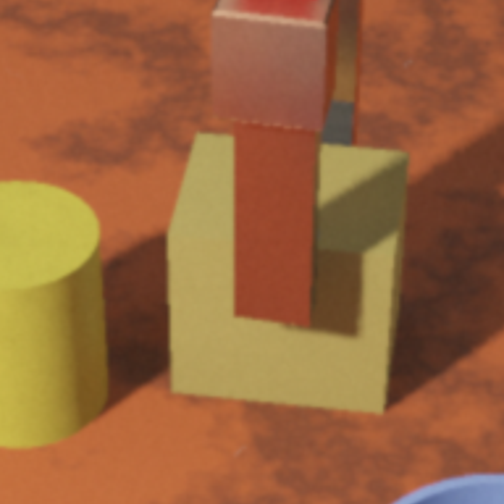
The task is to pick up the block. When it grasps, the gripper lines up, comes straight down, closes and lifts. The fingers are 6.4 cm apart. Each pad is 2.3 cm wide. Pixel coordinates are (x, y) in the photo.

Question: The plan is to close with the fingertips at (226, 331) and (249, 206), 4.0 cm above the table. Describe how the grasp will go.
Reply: A finger hits the block on the way in.
